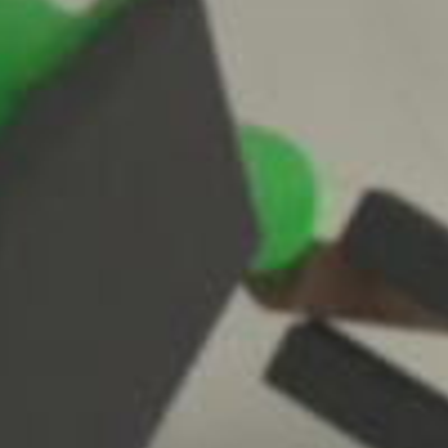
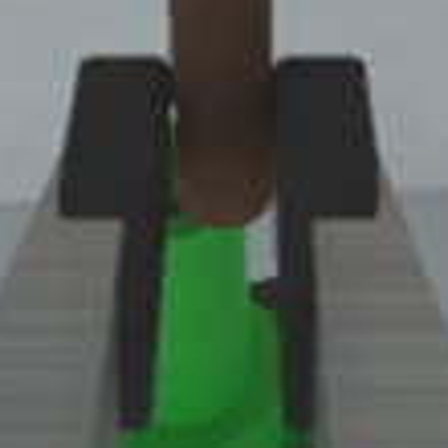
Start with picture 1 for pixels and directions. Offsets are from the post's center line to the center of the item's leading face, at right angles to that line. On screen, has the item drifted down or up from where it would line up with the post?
Up
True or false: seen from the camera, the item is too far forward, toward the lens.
False
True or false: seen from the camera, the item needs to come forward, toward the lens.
True
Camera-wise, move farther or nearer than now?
Nearer
